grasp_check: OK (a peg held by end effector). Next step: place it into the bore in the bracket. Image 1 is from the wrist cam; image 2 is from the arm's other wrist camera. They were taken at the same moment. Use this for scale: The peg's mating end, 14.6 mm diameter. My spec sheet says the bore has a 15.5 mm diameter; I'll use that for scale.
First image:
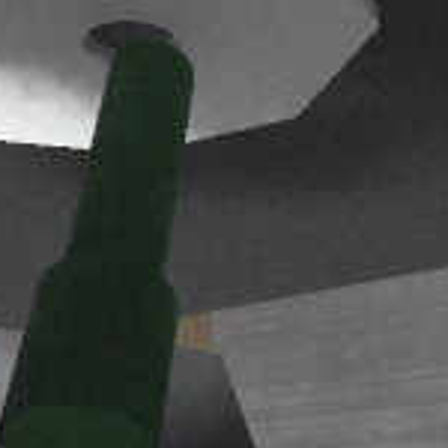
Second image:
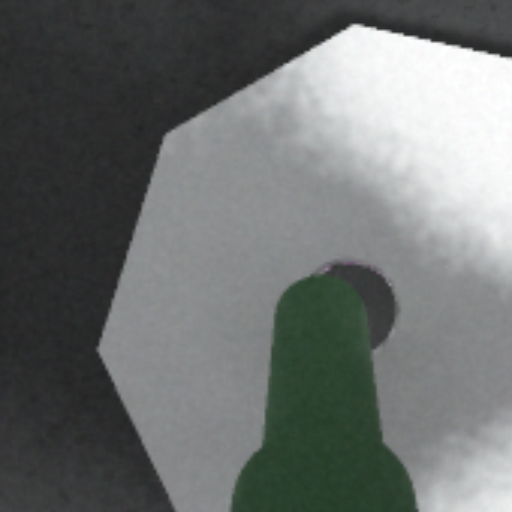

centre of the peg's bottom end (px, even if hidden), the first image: (152, 73)
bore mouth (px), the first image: (129, 46)
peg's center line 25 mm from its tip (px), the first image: (133, 173)
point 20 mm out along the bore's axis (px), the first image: (130, 155)
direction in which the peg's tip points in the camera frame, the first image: [0.08, -0.80, 0.60]
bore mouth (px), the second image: (348, 308)
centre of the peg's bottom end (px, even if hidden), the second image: (320, 316)
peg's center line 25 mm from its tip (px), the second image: (321, 391)
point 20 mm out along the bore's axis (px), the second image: (336, 299)
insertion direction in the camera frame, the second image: [0.12, 0.22, 0.97]
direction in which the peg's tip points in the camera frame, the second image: [0.00, -0.24, 0.97]
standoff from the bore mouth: 6 mm
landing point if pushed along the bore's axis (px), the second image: (324, 319)
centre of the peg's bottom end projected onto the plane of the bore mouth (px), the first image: (152, 41)
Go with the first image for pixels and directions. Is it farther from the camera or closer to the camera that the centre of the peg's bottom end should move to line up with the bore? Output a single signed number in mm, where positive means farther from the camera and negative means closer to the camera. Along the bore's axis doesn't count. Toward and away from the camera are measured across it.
2
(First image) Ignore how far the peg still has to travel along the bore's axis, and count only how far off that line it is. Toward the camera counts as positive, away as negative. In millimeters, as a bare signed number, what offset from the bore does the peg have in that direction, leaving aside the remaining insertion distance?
2
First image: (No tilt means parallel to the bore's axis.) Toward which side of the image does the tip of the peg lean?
Right
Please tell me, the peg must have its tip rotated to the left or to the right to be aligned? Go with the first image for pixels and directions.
To the left.
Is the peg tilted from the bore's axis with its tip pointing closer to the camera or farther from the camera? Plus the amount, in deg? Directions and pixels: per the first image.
27° farther
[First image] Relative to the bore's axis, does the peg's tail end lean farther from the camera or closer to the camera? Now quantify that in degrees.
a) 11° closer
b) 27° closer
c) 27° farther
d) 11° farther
b
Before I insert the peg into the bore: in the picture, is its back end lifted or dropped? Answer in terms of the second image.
Dropped
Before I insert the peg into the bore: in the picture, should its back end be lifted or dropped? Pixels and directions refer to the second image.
Lifted
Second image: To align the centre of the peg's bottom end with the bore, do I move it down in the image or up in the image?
up
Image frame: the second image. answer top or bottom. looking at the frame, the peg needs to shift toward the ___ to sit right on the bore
top
